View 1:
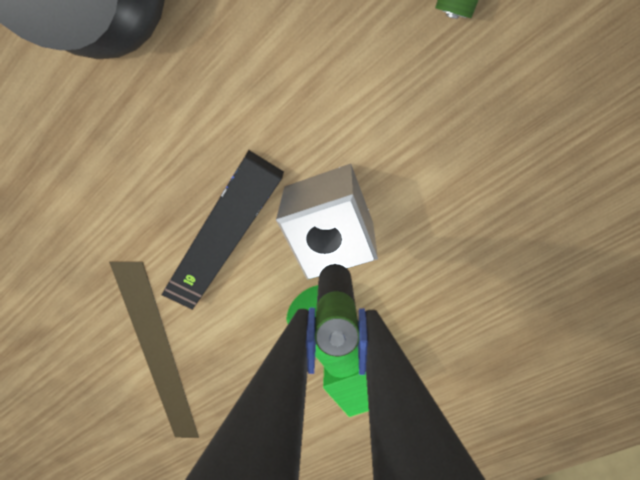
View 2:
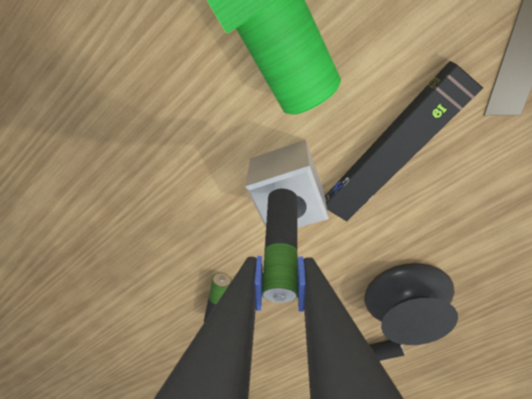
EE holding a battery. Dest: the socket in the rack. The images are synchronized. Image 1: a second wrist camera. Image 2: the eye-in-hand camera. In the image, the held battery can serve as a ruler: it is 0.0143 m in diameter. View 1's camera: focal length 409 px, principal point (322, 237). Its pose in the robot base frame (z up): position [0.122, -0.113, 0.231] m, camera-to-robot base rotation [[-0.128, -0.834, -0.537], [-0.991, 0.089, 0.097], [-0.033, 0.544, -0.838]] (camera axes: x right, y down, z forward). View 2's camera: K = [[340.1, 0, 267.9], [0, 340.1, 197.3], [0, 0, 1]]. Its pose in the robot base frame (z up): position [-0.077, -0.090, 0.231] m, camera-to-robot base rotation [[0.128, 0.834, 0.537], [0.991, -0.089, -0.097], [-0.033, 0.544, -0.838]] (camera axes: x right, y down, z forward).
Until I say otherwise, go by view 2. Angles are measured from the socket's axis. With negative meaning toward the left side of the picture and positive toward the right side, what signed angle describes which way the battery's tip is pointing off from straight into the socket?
+2°

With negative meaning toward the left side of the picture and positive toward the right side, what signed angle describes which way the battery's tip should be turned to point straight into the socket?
-2°

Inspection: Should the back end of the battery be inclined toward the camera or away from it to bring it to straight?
The back end should be inclined 17° toward the camera.

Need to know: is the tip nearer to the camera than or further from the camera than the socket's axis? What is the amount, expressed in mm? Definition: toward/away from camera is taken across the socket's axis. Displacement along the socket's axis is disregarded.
13 mm nearer

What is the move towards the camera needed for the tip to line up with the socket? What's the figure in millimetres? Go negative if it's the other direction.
-13

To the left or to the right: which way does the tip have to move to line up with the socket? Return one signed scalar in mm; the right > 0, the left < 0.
4
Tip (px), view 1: (334, 278)
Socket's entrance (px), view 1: (324, 239)
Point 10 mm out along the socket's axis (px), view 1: (323, 252)
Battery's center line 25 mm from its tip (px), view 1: (335, 303)
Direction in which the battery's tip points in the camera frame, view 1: [0.01, -0.27, 0.96]
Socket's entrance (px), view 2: (291, 207)
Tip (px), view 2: (282, 197)
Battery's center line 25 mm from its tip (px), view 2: (281, 241)
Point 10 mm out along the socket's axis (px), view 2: (291, 218)
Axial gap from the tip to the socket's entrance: 11 mm
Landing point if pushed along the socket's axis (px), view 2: (282, 186)
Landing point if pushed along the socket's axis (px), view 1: (335, 263)

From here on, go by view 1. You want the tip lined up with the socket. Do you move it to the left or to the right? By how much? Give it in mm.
5 mm left
